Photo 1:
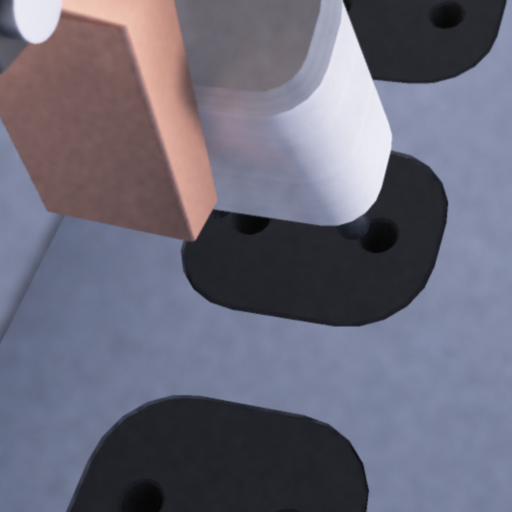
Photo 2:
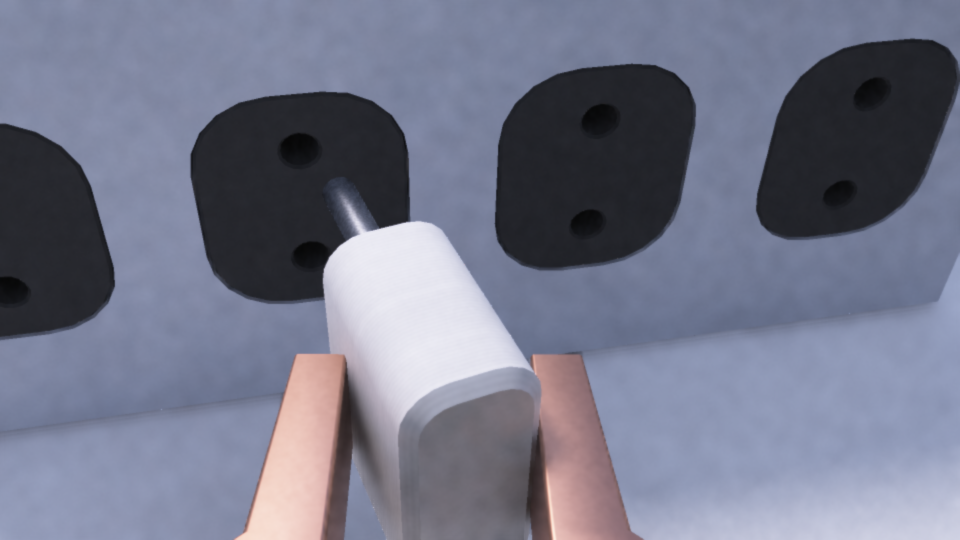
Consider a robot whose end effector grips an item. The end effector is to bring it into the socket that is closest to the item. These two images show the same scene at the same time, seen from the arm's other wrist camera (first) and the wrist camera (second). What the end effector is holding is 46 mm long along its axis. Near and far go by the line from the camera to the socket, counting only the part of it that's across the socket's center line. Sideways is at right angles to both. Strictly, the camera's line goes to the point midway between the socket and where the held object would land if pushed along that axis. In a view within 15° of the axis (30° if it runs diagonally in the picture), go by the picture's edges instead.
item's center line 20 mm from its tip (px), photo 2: [391, 339]
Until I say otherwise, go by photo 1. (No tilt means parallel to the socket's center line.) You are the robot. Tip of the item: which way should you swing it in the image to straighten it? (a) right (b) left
b
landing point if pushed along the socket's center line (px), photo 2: [335, 207]
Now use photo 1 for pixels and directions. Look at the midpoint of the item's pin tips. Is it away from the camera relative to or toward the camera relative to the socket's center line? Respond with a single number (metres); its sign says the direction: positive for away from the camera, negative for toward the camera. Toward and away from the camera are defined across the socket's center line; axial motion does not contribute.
-0.0029
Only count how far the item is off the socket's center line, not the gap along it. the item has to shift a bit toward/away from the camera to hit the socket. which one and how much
away, 2.9 mm
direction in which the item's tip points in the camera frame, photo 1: [0.15, 0.34, 0.93]
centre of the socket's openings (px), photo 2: [306, 206]
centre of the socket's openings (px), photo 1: [313, 226]
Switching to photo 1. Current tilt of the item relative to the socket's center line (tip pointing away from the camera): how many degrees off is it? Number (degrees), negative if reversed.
10
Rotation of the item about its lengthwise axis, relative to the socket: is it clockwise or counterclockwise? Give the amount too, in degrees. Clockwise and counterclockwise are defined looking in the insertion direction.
0°
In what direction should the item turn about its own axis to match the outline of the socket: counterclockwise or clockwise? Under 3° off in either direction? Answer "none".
none
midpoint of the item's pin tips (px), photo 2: [342, 245]
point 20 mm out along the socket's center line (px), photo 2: [319, 301]
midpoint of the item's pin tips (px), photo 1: [285, 215]
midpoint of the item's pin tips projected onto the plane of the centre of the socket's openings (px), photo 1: [300, 250]
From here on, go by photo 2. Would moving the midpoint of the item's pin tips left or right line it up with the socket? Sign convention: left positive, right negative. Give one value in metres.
0.0041
